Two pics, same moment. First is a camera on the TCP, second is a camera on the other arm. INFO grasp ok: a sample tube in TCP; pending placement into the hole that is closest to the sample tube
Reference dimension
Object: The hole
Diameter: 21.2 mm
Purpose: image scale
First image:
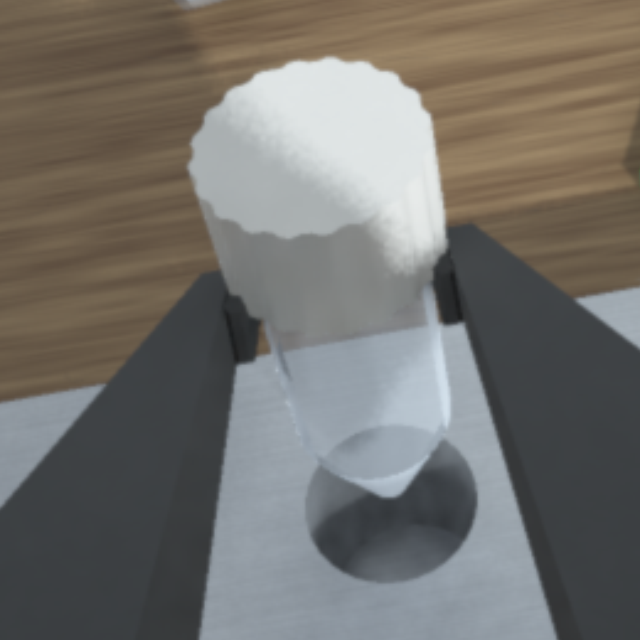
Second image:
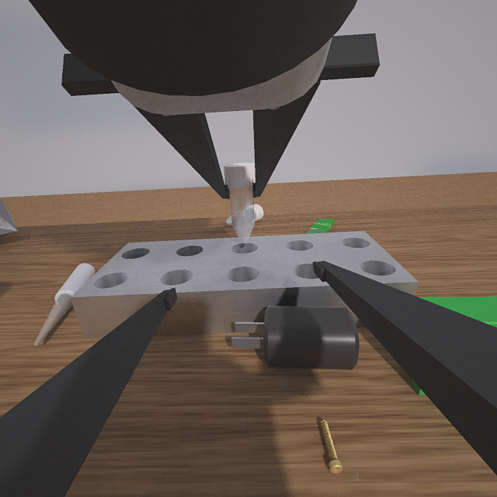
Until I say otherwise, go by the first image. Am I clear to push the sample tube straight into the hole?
Yes. It's lined up and straight, so guide it straight in.
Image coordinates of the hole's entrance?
(390, 500)
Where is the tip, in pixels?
(389, 481)
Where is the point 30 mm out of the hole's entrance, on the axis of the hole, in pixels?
(356, 359)
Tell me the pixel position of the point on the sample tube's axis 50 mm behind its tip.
(325, 208)
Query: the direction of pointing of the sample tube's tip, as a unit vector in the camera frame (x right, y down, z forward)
[0.13, 0.70, 0.71]
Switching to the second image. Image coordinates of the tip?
(244, 242)
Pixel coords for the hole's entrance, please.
(244, 248)
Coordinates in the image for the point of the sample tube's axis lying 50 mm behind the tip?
(240, 177)
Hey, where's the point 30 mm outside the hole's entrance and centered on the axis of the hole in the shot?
(241, 211)
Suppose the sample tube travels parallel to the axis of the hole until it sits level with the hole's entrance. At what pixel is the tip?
(244, 248)
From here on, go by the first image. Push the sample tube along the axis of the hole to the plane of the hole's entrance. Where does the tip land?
(393, 500)
